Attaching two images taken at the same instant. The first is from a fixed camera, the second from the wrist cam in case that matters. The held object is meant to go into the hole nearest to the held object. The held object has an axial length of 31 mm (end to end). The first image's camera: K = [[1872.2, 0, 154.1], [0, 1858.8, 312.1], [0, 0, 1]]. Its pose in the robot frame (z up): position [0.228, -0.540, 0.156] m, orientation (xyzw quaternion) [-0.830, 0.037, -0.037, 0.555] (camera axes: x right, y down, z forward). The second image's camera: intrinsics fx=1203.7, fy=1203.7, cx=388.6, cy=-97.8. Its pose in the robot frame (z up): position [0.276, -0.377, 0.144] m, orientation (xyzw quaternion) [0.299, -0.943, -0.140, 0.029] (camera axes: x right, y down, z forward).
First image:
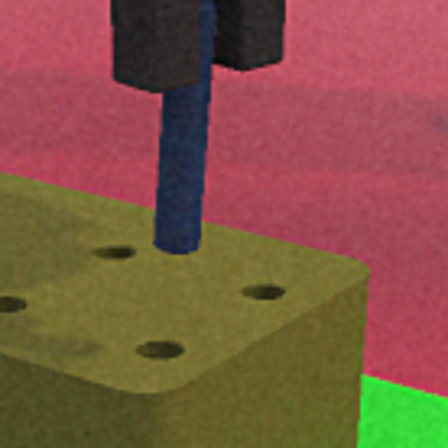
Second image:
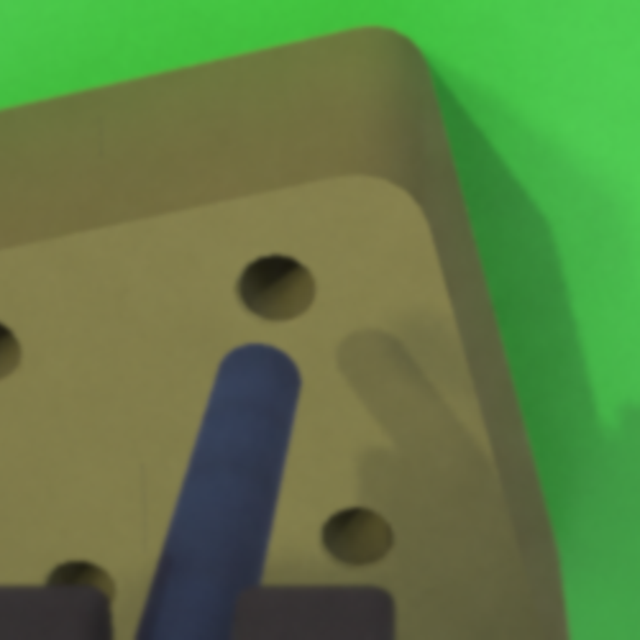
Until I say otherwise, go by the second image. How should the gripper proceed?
Swing the held object's back end 2° right, pivoting on its leading end. Shift the held object 4 mm away from the camera. Then slide it straight in.
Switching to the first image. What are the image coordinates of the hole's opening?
[159, 348]
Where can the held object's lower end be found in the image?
[176, 247]
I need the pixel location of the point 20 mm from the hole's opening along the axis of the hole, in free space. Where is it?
[162, 200]
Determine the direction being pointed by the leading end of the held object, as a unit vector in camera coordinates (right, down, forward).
[-0.06, 0.93, 0.37]
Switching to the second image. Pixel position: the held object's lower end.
[260, 376]
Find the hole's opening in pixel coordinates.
[276, 290]
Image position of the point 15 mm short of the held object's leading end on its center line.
[215, 551]
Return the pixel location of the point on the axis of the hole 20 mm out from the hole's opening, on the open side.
[240, 475]
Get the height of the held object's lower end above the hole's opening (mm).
15
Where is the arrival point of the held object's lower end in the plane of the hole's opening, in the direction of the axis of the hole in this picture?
[284, 251]
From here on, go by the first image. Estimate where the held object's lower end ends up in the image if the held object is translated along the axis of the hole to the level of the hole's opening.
[173, 359]
